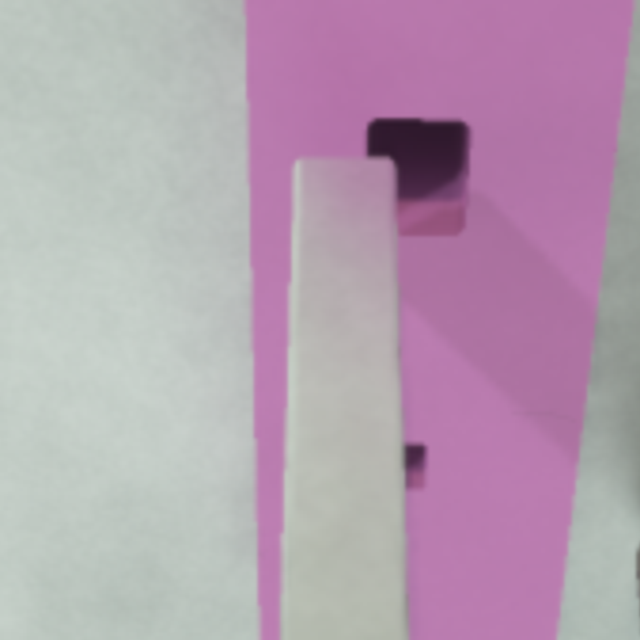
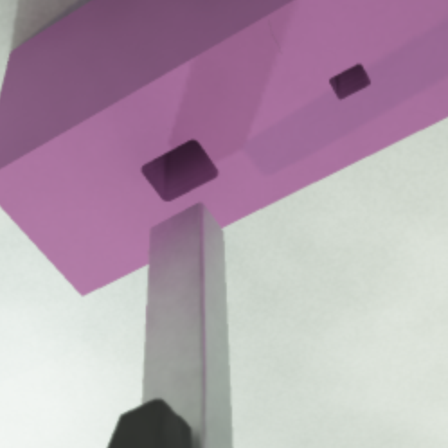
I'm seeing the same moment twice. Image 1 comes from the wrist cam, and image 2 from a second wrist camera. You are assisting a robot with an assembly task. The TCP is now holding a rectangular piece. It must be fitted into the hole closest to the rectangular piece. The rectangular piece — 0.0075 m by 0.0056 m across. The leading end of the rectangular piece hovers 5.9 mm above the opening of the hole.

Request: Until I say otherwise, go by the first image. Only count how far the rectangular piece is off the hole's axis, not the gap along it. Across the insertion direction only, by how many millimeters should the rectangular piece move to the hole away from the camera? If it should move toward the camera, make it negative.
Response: +1.5 mm
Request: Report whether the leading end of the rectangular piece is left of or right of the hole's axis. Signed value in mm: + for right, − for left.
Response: -4.1
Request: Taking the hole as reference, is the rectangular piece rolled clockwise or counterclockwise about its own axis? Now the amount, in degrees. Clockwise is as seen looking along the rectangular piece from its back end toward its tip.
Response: counterclockwise, 1 degree
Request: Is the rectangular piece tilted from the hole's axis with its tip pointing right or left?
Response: left
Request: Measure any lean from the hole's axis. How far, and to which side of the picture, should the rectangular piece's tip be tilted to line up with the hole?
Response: 2° to the right
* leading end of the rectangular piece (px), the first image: (344, 210)
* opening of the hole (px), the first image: (416, 178)
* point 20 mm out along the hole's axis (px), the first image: (414, 391)
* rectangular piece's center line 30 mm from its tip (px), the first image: (344, 585)
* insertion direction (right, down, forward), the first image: [0.03, -0.70, 0.72]
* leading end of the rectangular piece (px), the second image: (187, 230)
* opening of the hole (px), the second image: (179, 171)
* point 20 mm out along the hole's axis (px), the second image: (179, 278)
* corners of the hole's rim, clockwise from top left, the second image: (138, 167), (195, 137), (221, 175), (165, 204)
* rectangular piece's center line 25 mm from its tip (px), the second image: (186, 372)
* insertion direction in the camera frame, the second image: [0.00, -0.73, 0.68]
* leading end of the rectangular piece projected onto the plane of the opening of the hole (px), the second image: (186, 201)
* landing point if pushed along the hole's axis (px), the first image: (347, 154)
